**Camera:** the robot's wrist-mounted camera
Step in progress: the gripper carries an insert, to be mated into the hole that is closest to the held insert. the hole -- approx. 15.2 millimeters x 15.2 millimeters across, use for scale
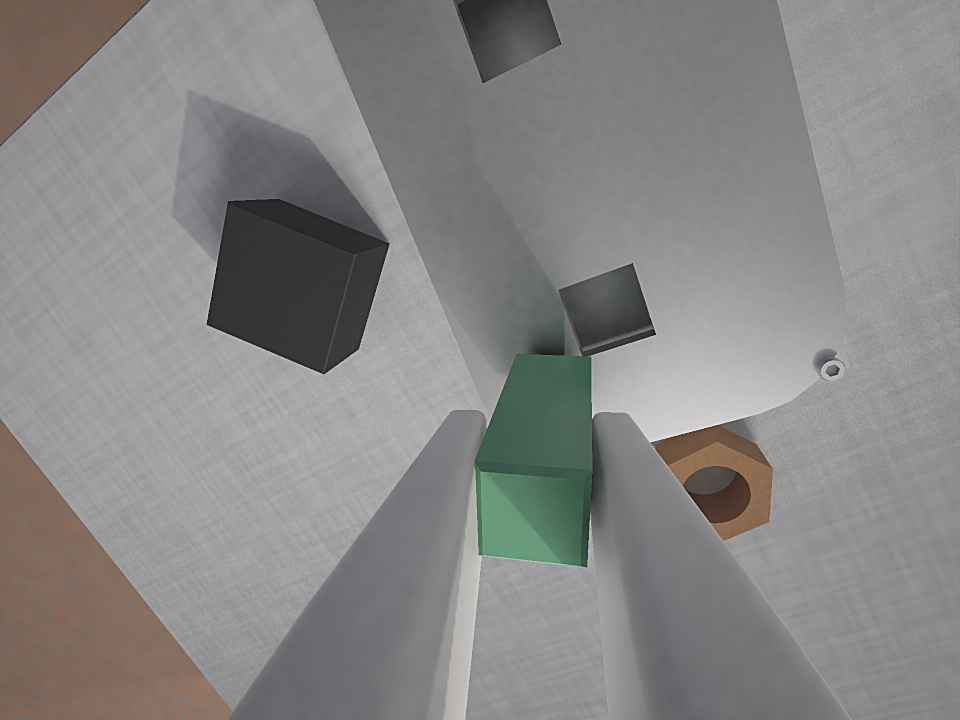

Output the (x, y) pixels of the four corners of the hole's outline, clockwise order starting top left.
x=557, y=289, x=632, y=262, x=656, y=334, x=582, y=358
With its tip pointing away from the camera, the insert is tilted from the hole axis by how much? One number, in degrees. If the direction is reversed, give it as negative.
-1.6
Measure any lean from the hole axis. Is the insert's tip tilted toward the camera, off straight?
Yes.
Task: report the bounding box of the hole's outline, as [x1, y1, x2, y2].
[557, 262, 656, 358]
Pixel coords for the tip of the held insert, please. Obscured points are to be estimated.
x=552, y=387
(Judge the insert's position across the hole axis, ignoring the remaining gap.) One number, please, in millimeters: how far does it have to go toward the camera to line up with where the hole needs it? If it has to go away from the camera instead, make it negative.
+15 mm
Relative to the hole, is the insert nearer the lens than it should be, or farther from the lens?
Farther
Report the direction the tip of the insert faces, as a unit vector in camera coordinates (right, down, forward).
[0.19, -0.33, 0.92]
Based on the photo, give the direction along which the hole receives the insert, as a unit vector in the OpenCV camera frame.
[0.19, -0.31, 0.93]
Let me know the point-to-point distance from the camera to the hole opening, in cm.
11.0 cm
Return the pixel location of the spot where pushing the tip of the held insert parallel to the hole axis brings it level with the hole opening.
x=554, y=378
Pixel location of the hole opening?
x=606, y=312
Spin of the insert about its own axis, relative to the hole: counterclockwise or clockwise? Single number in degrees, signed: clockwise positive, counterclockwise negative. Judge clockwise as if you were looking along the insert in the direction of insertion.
21.1
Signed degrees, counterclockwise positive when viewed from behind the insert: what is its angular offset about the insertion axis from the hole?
-21.1
